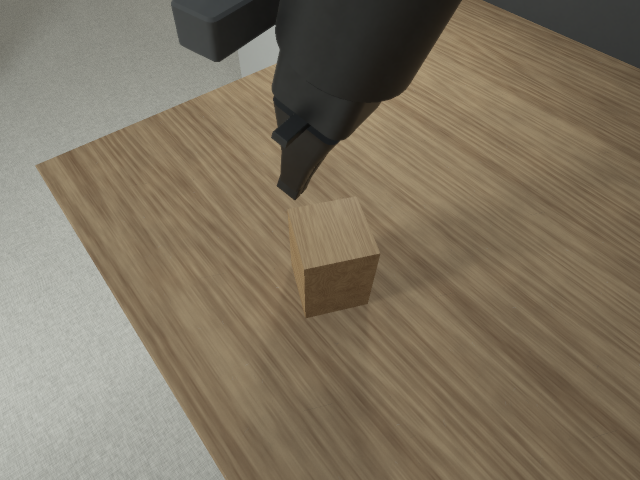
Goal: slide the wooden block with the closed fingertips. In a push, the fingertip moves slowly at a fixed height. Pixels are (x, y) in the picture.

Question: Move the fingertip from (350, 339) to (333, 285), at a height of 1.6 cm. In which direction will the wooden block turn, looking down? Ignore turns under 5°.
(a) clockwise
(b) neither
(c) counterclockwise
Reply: b
